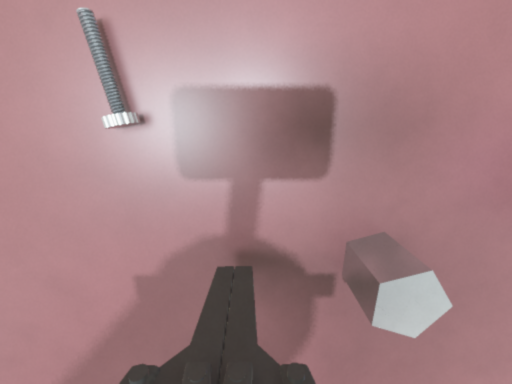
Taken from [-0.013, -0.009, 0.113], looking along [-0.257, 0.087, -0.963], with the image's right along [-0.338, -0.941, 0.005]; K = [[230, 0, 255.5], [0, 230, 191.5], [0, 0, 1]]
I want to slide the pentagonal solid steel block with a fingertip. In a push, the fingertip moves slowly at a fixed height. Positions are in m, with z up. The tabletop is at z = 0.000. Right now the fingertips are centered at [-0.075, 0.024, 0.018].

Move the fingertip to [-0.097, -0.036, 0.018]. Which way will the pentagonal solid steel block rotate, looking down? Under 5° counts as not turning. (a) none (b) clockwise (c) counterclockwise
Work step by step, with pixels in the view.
The push goes from [235, 277] to [365, 278].
In the view, it goes mostly right.
The center of mass is at [386, 278].
The push's line passes through the center of mass.
Pushing right, through the center of mass, slides it with almost no turn.
Answer: a

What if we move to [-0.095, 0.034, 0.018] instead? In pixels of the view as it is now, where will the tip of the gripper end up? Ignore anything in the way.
[230, 314]

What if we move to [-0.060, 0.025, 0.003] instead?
[224, 236]
